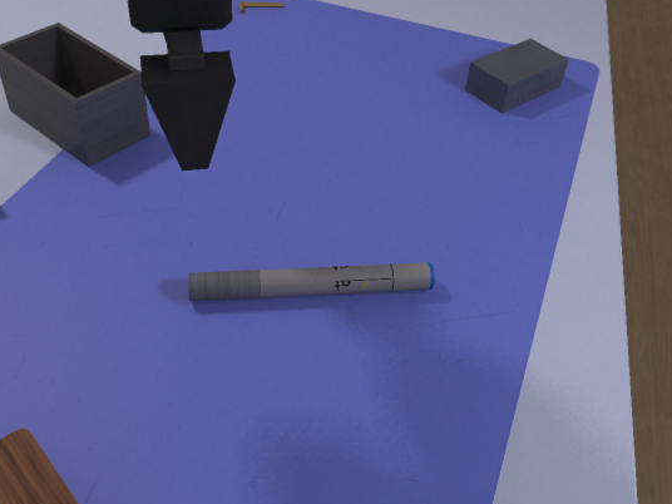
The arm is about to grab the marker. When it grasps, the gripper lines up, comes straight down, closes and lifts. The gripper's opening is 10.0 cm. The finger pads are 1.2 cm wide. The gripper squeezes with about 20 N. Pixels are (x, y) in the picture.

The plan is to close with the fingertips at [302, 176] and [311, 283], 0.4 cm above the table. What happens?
A finger hits the marker on the way in.
